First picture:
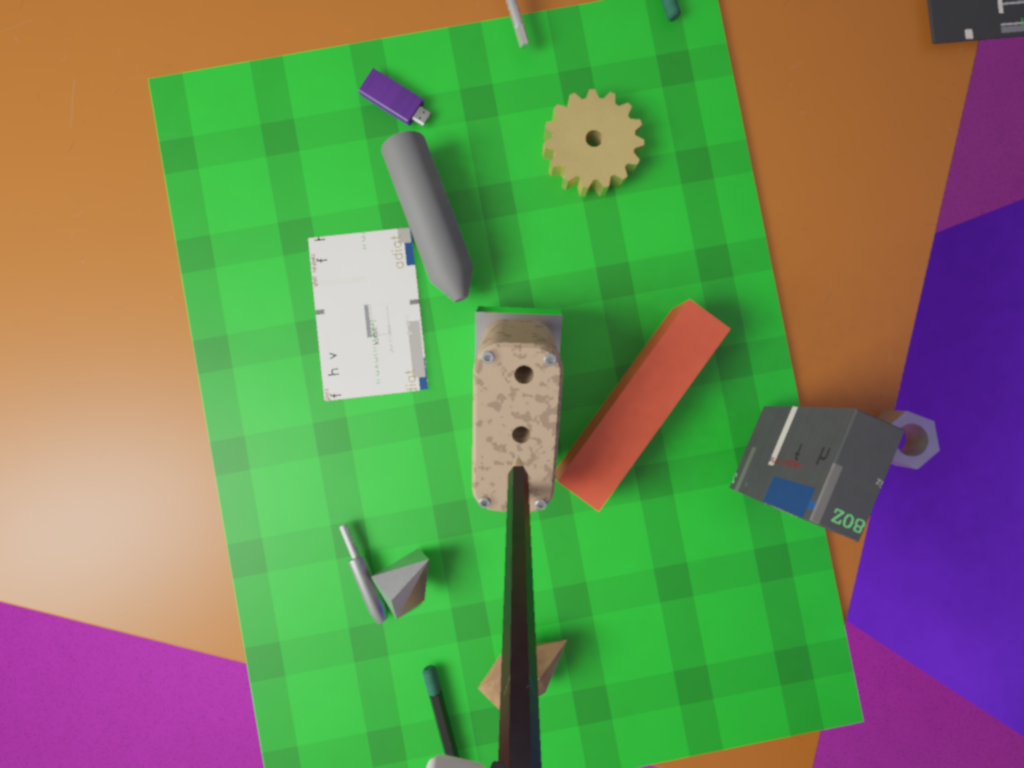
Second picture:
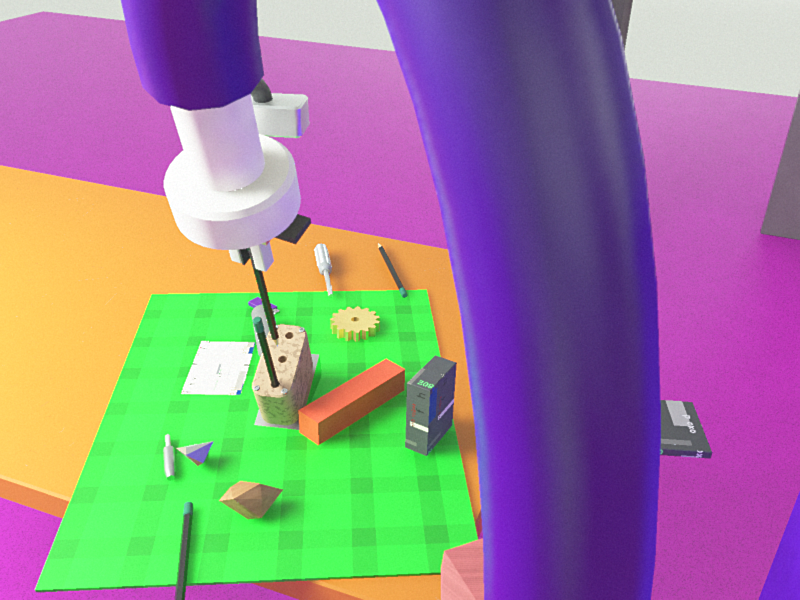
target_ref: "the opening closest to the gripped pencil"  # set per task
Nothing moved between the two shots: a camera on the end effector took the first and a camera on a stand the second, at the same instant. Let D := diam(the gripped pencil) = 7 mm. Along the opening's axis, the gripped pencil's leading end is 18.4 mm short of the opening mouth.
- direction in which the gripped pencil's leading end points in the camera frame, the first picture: [0.00, -0.32, 0.95]
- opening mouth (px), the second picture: x=282, y=359
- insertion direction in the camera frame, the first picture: [0.00, -0.32, 0.95]
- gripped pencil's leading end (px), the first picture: x=517, y=455
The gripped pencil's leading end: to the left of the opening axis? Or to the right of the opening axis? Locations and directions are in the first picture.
left
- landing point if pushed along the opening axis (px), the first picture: x=517, y=434
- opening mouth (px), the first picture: x=521, y=434
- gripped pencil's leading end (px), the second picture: x=277, y=346
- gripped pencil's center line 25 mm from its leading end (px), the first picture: x=518, y=492
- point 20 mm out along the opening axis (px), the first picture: x=521, y=457
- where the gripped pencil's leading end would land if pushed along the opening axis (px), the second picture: x=280, y=359
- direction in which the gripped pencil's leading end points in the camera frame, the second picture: [0.03, 0.63, 0.78]
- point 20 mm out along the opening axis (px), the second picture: x=278, y=345
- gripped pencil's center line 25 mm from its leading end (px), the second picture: x=272, y=328
